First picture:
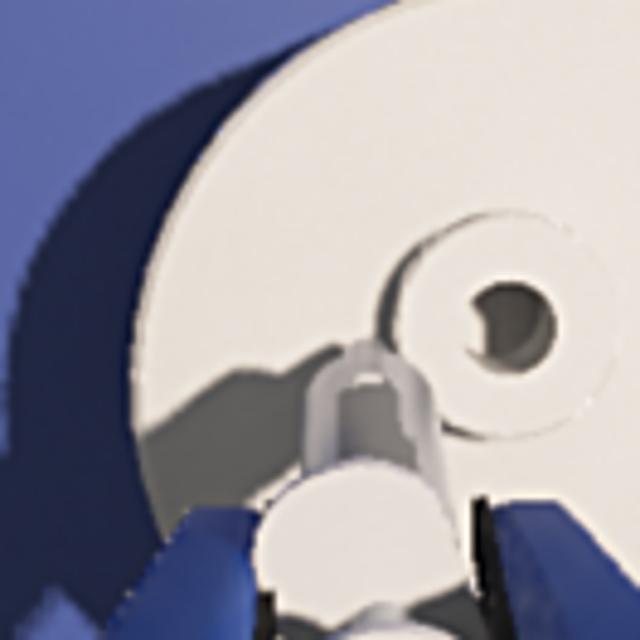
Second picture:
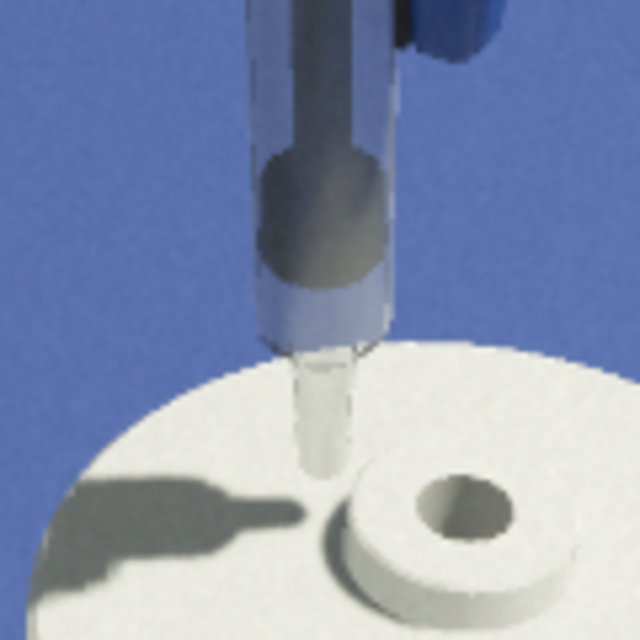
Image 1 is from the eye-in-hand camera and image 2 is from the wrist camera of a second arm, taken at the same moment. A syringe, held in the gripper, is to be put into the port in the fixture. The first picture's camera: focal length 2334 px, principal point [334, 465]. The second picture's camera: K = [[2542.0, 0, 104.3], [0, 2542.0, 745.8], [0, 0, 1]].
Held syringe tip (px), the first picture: [367, 361]
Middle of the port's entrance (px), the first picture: [509, 328]
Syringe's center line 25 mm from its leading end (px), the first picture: [372, 452]
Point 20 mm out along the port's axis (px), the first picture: [535, 362]
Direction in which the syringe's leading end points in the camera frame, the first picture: [0.00, -0.30, 0.95]
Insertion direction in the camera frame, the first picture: [-0.02, -0.18, 0.98]
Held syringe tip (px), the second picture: [323, 460]
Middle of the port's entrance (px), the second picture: [465, 508]
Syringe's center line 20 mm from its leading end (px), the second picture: [322, 275]
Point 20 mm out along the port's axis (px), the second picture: [496, 308]
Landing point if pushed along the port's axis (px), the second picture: [322, 472]
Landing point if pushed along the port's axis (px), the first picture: [366, 359]
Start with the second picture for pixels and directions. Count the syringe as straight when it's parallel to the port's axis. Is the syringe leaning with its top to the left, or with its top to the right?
Top to the left
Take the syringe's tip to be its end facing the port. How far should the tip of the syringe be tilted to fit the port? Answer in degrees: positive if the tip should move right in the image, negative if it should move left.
-4°
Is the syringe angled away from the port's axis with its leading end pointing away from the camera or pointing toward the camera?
Away
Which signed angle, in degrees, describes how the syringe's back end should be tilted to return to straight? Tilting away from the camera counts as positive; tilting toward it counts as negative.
+6°
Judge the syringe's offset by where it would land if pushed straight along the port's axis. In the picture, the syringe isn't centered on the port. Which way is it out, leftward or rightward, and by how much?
Leftward, 12 mm
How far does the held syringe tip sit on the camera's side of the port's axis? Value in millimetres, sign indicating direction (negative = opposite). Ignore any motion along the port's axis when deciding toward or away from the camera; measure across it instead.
-2
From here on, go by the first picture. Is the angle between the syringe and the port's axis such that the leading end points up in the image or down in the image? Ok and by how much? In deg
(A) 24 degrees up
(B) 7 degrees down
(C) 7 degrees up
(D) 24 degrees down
C
